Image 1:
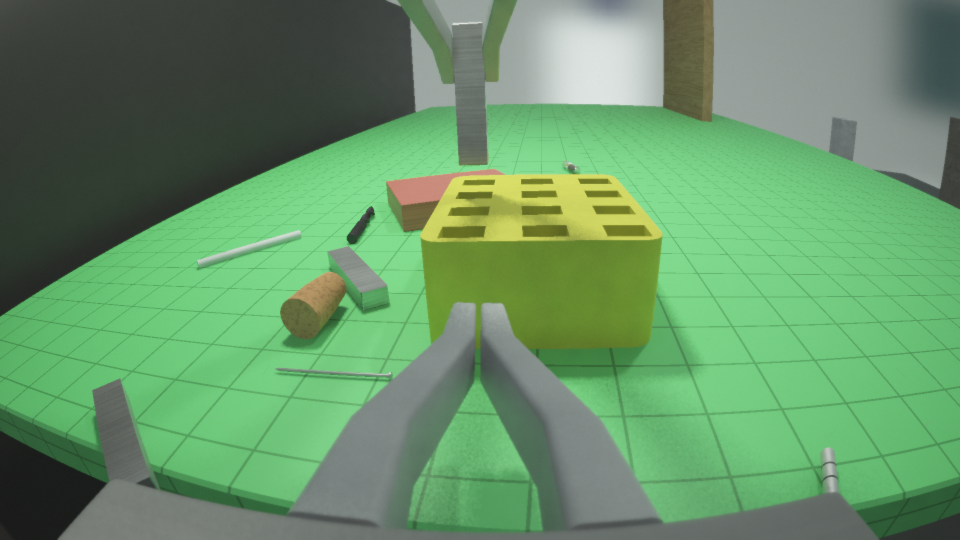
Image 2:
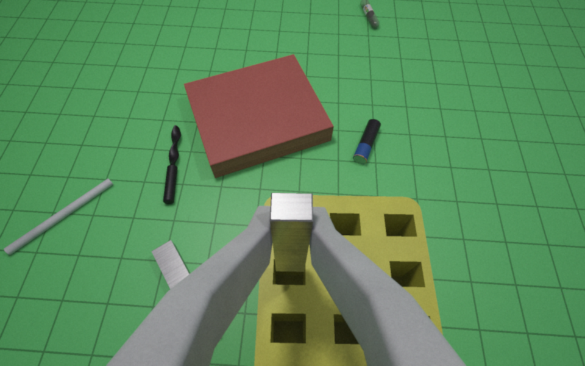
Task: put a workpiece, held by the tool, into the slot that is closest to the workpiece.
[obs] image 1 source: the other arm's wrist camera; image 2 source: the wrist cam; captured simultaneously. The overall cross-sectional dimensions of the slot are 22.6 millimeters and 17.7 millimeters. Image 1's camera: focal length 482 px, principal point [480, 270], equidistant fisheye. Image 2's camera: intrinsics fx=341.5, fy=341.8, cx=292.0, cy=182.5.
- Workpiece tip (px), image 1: [474, 163]
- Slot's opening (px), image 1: [474, 195]
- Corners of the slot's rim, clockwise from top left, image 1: [458, 192], [493, 191], [491, 198], [455, 199]
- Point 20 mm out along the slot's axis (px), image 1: [473, 164]
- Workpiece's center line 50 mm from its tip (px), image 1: [470, 84]
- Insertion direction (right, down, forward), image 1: [0.04, 0.92, 0.40]
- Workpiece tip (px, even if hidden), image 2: [290, 261]
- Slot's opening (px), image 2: [289, 271]
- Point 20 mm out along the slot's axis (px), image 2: [289, 264]
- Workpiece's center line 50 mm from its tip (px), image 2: [290, 236]
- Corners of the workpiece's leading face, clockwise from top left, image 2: [277, 252], [303, 252], [303, 270], [277, 270]
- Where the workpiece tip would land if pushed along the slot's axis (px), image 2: [290, 269]
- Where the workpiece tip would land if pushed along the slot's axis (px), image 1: [475, 194]

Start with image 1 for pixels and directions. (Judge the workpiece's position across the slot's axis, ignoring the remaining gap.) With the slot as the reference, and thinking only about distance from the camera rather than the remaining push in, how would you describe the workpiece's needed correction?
Closer to the camera

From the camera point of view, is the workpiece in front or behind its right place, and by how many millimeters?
Behind, 1.8 mm
